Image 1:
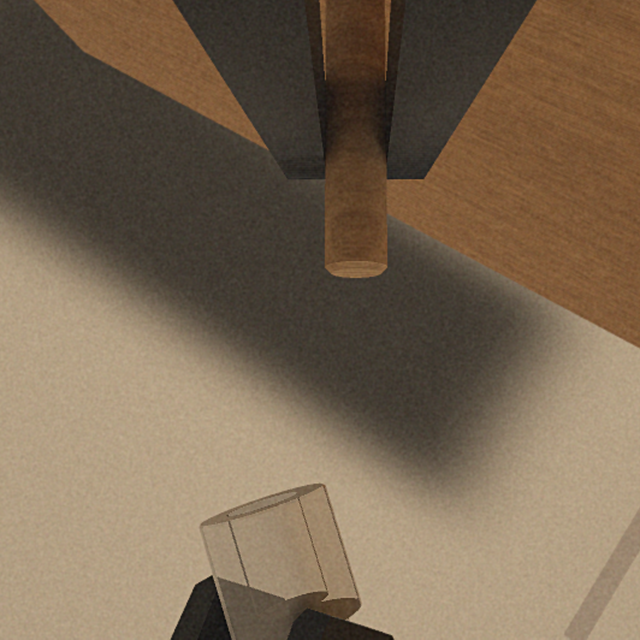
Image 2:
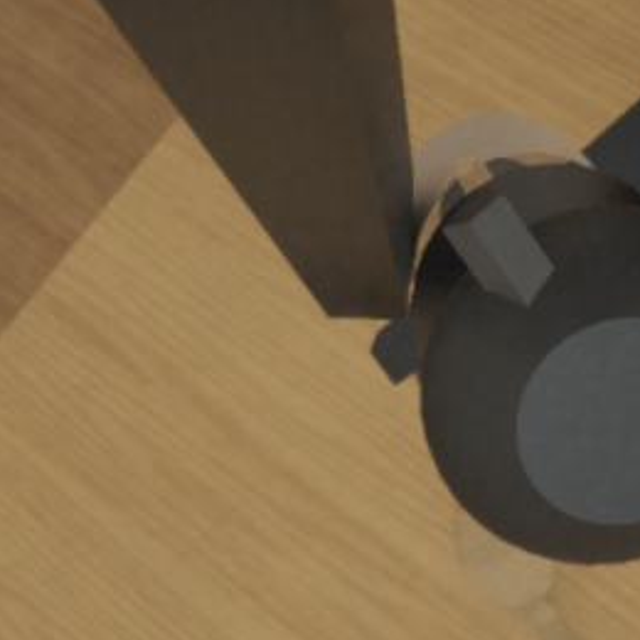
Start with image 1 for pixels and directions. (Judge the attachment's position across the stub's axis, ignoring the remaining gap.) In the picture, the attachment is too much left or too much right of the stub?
Too much left

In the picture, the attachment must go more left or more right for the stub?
More right

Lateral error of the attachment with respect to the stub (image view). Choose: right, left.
Left

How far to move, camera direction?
7.9 mm away from the camera.

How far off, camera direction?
7.9 mm too close to the camera.

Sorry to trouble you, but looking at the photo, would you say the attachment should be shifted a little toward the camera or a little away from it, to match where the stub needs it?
away

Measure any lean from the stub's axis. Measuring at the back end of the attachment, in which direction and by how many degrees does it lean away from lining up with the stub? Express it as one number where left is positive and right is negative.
-17.5°

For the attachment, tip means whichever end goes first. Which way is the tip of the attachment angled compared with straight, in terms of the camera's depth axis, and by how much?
Toward the camera, 3.1°
